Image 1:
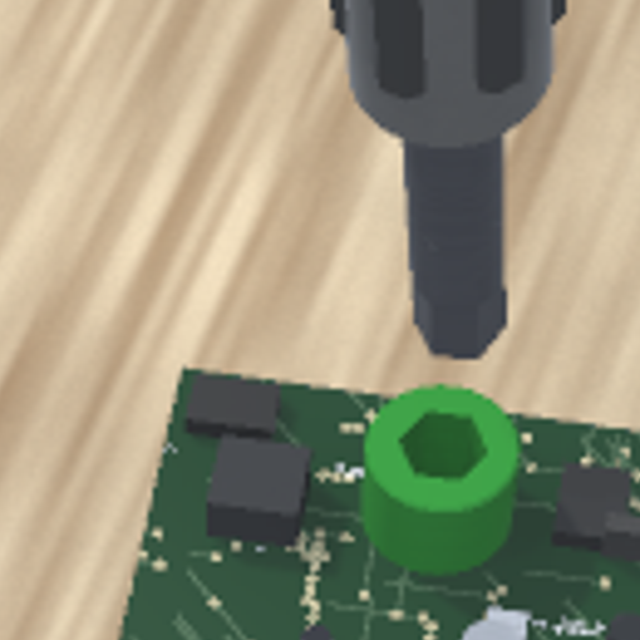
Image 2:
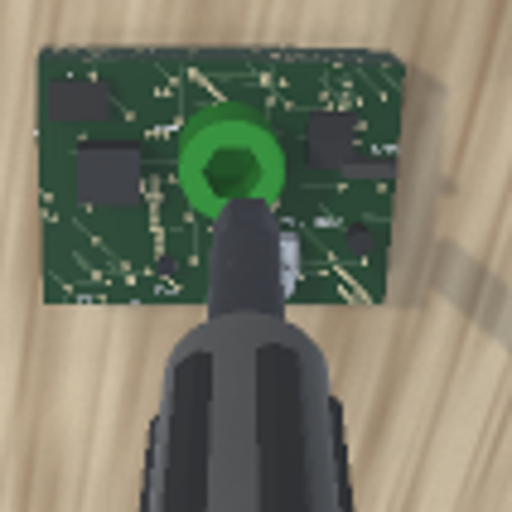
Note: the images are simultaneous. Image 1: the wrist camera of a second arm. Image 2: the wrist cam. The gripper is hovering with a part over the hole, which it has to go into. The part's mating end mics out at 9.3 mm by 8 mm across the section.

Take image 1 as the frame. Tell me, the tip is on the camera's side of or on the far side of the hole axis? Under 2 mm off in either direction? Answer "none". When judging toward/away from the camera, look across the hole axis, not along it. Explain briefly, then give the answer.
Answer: Image 1: tip at (459, 327), hole at (443, 445)
Image 2: tip at (246, 222), hole at (232, 172)
Let g be the gap along the axis, d the offset away from image 1's camera, and s the offset to the right in image 1
s ≈ 0.5 mm
In image 1 it looks 11.7 mm out along the axis: 0.59 g + 0.8 d = 11.7
In image 2 it looks 7.1 mm out along the axis: 0.31 g - 0.94 d + 0.15 s = 7.1
Solving: g = 20.7 mm, d = -0.6 mm
So: none
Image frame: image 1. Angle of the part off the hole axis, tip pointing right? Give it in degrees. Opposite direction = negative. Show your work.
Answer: Tip at (459, 327)
30 mm back along its center line: (453, 137)
If it were straight, that would be at (481, 116)
The difference has a component of 25.7 px left
At about 11.06 px/mm, that's 25.7 / 11.06 = 2.3 mm
Its rear end leans asin(2.3 / 30) = 4° that way, so its tip points right
So: +4
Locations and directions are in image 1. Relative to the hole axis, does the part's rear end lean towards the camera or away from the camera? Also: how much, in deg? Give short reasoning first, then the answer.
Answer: If it were straight, the part would be seen about 39° from end-on
It's seen about 34° from end-on
Its rear end leans 39 - 34 = 5° towards the camera, so its tip points away from the camera
So: Towards, 5°
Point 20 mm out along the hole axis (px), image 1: (454, 325)
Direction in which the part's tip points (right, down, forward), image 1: [0.10, 0.37, 0.92]
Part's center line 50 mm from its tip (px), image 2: (246, 437)
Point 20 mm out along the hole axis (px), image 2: (242, 216)
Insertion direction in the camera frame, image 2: [-0.08, -0.47, 0.88]
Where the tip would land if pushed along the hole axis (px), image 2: (236, 176)
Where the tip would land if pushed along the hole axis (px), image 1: (447, 450)
